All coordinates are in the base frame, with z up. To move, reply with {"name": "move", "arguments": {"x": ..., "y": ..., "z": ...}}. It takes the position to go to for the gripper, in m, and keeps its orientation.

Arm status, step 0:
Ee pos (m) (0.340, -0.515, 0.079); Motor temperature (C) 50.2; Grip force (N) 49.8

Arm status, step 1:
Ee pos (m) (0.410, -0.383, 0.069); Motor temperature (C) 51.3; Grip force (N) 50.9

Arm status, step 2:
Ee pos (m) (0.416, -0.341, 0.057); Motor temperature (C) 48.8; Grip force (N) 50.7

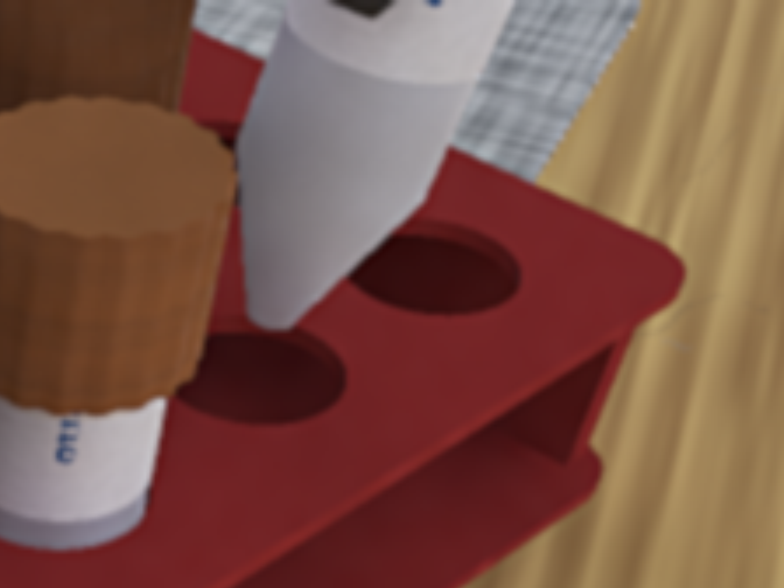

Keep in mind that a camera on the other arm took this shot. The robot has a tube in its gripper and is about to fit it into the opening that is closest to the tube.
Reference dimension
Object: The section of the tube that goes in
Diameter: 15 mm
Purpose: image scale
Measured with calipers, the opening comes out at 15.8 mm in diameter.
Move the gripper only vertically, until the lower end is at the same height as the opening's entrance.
{"name": "move", "arguments": {"x": 0.416, "y": -0.341, "z": 0.053}}

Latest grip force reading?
50.7 N

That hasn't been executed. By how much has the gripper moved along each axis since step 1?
(0.006, 0.042, -0.012)

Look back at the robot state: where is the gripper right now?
(0.416, -0.341, 0.057)

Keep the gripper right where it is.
{"name": "move", "arguments": {"x": 0.416, "y": -0.341, "z": 0.057}}
